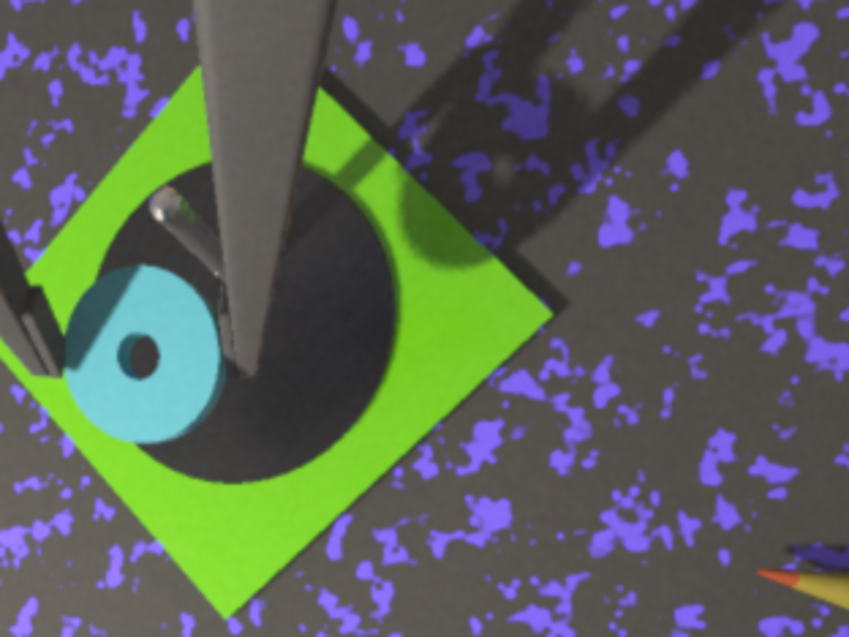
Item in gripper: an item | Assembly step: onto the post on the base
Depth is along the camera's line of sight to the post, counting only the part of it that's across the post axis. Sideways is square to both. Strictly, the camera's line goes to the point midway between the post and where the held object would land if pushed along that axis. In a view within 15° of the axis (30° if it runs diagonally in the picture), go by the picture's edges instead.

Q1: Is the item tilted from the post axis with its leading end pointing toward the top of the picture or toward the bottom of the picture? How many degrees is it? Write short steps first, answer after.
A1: Leading end at (150,358)
10 mm back along its center line: (128,354)
If it were straight, that would be at (128,348)
The difference has a component of 5.0 px toward the bottom of the picture
At about 4.74 px/mm, that's 5.0 / 4.74 = 1.1 mm
Its tail end leans asin(1.1 / 10) = 6° that way, so its leading end points toward the top of the picture
Final answer: up, 6°
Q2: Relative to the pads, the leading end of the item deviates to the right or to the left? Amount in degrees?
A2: right, 15°
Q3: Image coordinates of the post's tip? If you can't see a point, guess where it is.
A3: (161,200)
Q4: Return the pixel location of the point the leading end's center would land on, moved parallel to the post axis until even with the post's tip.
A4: (157,361)
